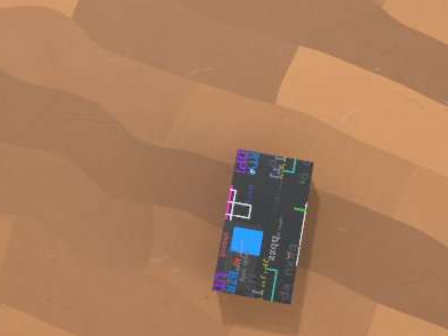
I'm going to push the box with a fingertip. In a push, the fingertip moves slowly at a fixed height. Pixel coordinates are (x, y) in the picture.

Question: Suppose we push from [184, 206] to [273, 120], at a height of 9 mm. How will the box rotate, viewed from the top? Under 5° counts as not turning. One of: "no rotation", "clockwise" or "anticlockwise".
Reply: clockwise
